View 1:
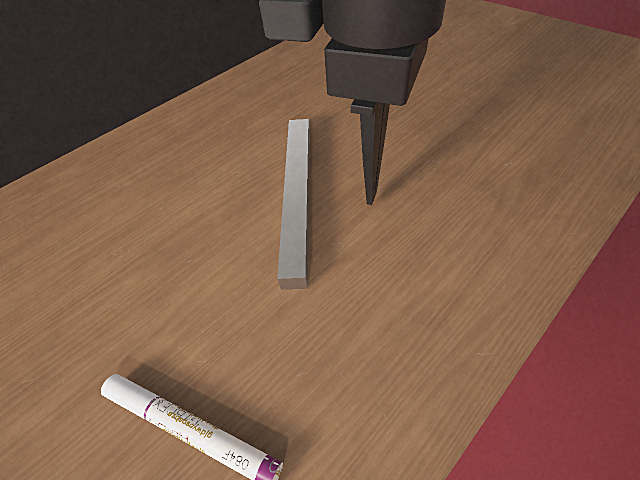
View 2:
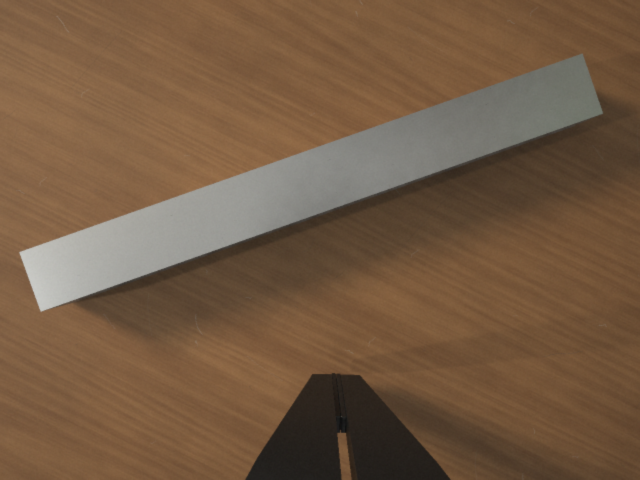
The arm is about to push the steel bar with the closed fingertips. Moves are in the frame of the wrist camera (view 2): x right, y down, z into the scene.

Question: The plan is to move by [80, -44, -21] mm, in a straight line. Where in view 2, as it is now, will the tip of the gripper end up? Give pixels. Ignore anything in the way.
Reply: [572, 271]

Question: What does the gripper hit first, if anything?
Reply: Nothing
